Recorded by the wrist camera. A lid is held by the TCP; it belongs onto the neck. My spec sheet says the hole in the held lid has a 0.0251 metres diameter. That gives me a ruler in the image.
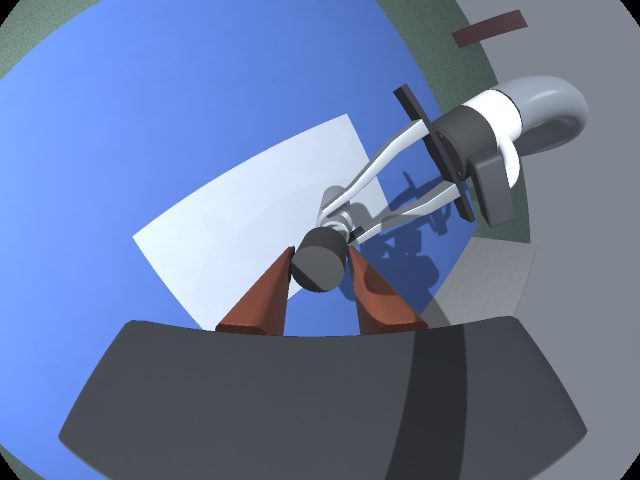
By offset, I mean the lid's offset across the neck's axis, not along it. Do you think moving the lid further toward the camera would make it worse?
Yes
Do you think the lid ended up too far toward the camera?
Yes
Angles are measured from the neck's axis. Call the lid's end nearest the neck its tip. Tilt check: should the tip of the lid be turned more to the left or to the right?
left
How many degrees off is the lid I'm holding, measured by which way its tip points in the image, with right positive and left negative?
5°
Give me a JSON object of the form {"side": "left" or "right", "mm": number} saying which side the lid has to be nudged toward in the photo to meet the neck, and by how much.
{"side": "right", "mm": 5.6}
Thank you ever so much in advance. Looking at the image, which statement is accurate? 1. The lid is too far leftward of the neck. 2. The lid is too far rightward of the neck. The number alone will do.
1
